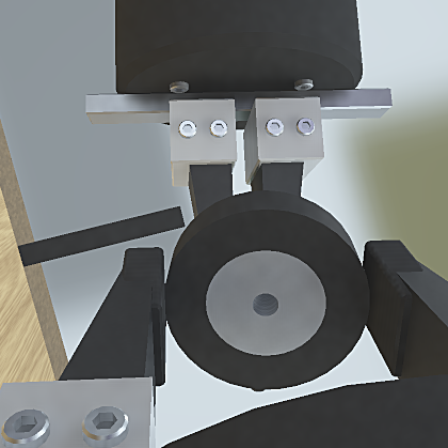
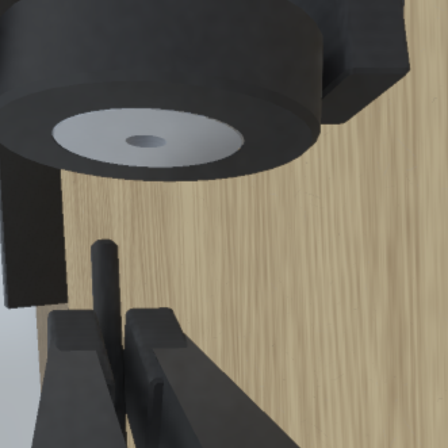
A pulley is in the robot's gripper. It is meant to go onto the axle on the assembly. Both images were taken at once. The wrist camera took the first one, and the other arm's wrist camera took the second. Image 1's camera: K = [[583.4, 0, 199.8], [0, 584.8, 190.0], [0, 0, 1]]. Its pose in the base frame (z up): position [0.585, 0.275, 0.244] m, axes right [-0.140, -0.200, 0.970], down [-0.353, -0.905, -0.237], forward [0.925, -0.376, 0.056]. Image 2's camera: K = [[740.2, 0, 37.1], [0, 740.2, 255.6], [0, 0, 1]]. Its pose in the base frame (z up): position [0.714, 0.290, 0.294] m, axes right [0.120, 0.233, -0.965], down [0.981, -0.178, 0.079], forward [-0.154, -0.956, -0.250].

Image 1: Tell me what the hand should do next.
Swing the pulley's back end 6 degrees to the right and 4 degrees away from the viewer, pivoting on its leading end. Move the pulley 6.3 mm to the left and 32.3 mm away from the viewer. Then slide it straight on.
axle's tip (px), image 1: [259, 387]
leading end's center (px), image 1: [263, 277]
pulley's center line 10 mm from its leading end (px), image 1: [265, 302]
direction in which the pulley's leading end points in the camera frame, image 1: [0.07, -0.34, 0.94]
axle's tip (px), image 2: [104, 240]
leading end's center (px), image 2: [146, 141]
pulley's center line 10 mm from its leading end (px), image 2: [151, 61]
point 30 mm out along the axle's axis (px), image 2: [96, 66]
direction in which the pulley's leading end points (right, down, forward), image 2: [-0.09, 0.99, -0.14]
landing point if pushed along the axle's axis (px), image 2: [148, 185]
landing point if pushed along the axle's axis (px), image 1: [259, 264]
